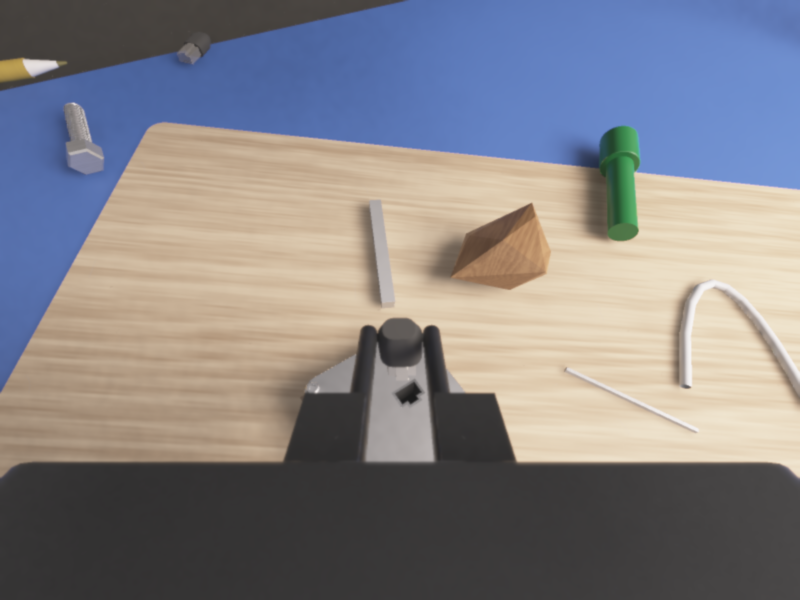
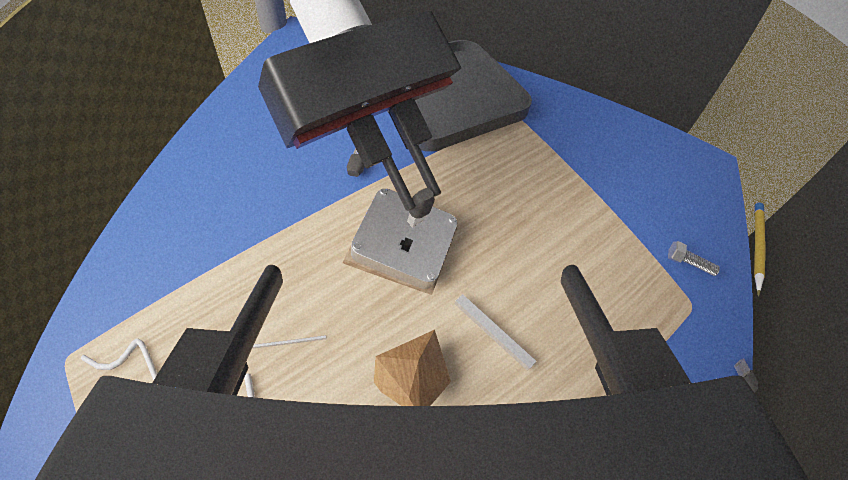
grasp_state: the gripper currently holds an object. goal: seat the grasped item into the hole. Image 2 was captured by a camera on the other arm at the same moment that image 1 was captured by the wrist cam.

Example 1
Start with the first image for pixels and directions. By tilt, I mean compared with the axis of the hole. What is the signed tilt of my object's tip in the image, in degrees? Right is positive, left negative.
3°
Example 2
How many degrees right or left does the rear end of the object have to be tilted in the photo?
3° right.
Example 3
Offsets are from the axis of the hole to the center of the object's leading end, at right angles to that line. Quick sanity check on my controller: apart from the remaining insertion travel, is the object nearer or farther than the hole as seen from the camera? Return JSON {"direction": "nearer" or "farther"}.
{"direction": "nearer"}
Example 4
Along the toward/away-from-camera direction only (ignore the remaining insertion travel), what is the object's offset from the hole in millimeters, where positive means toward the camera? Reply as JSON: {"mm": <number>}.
{"mm": 2.3}
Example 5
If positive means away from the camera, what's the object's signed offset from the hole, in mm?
-2.3 mm
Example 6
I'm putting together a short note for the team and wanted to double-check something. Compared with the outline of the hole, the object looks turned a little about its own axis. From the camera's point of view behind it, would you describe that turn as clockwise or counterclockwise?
Clockwise
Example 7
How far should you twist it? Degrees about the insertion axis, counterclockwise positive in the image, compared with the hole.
+33
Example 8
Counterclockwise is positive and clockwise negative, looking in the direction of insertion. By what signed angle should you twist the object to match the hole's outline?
+33°
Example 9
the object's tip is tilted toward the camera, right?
no
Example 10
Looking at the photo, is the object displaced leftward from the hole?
Yes
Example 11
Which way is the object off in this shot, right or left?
It's off to the left.
